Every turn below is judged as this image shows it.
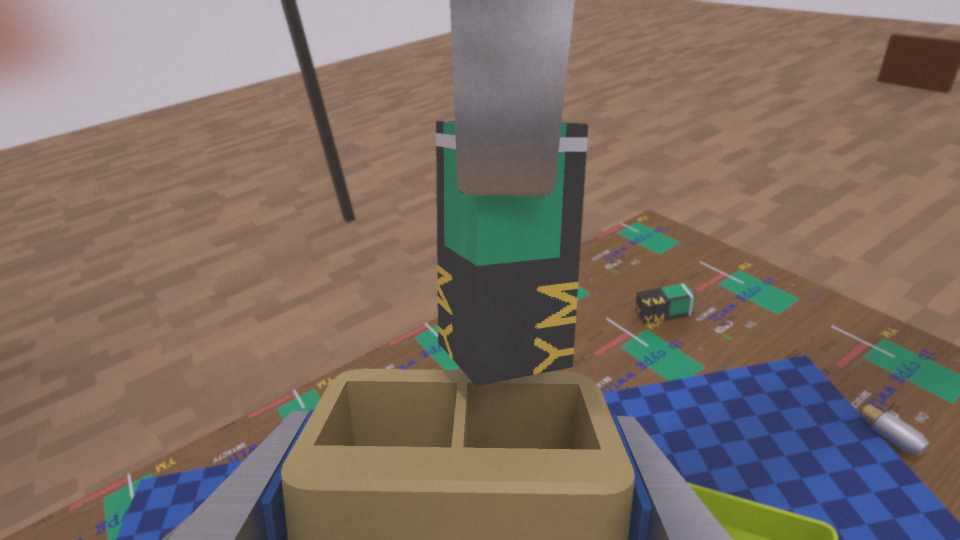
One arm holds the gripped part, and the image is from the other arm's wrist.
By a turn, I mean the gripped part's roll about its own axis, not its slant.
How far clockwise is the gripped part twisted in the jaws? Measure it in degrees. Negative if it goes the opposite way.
-24
